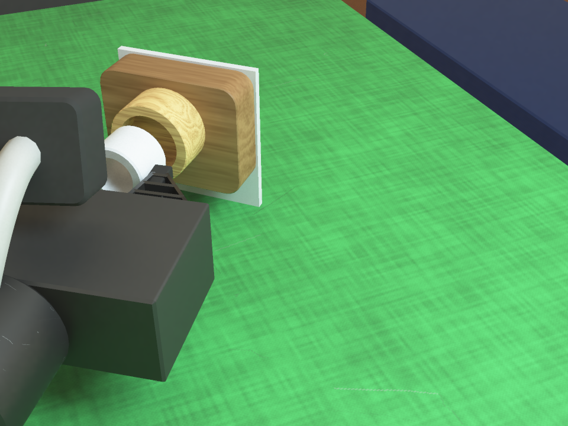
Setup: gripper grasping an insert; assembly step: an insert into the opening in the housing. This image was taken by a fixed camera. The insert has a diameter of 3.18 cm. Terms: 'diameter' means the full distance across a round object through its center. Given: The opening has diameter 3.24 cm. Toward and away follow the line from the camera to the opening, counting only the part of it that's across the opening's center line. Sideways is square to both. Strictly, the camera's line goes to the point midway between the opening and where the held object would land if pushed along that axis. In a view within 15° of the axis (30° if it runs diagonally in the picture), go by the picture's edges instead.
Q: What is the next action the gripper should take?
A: It's lined up and straight, so slide it straight in.
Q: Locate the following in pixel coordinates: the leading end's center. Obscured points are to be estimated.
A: (137, 154)
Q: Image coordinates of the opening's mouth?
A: (148, 144)
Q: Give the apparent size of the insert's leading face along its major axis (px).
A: 65 px
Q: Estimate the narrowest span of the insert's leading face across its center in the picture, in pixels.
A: 46 px
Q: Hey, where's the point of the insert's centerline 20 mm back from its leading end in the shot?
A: (116, 174)
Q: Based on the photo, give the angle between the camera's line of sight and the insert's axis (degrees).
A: 44 deg
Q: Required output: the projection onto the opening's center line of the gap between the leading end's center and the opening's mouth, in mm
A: 10.9 mm
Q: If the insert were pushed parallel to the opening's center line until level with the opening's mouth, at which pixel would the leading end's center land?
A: (148, 144)
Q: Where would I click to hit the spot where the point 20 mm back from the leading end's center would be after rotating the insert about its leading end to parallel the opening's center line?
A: (116, 174)
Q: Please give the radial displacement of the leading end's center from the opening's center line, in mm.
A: 0.3 mm
